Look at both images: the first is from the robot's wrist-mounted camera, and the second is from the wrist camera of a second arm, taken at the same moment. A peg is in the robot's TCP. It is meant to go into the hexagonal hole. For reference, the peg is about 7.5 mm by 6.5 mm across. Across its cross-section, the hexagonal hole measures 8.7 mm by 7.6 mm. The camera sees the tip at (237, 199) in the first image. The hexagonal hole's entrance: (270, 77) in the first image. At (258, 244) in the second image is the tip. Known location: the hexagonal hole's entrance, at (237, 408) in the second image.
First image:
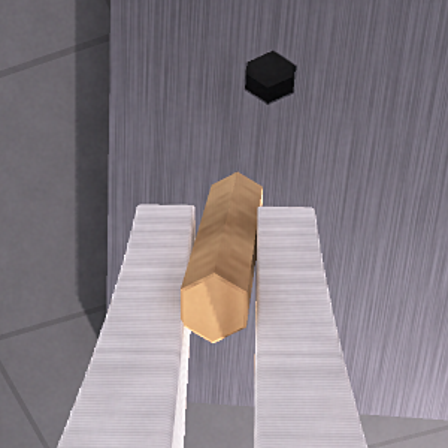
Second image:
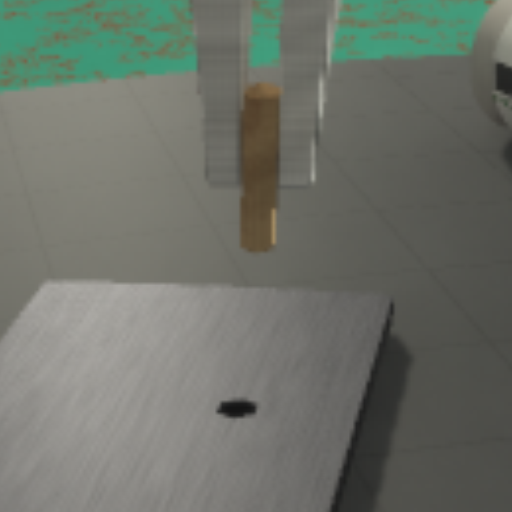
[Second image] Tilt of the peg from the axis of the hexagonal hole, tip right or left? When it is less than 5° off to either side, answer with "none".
none
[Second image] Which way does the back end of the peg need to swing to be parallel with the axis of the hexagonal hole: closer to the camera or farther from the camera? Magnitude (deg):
10° farther
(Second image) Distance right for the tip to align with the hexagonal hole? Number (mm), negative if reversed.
-4.7
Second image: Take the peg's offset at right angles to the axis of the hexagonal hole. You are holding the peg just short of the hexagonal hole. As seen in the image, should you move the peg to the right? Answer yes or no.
No
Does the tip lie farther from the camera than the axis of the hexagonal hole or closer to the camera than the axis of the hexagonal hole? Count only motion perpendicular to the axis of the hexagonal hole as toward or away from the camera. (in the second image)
farther
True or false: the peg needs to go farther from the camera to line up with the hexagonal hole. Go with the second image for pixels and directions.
False
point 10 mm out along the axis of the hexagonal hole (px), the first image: (270, 103)
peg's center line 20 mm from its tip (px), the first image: (224, 256)
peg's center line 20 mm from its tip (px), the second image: (260, 156)
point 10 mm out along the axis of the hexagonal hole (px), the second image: (236, 365)
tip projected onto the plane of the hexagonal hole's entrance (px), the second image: (260, 403)
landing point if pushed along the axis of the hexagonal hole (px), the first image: (241, 92)
